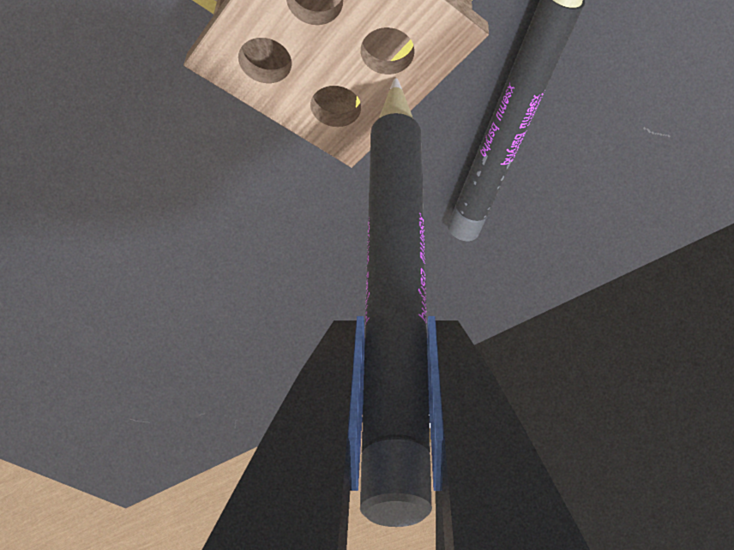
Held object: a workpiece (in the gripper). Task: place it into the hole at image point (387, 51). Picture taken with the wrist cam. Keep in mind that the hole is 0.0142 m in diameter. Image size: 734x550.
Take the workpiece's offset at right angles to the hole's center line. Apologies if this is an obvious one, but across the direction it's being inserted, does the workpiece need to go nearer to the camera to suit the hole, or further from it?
nearer
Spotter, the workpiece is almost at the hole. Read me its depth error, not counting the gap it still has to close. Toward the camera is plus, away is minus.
-7.7 mm
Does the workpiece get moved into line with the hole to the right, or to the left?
left
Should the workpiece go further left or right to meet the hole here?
left
